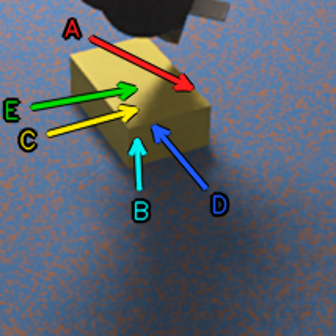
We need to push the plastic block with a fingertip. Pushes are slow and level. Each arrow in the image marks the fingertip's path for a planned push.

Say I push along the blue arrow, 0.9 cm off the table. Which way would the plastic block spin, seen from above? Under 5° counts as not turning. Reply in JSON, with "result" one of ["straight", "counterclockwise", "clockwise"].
{"result": "straight"}
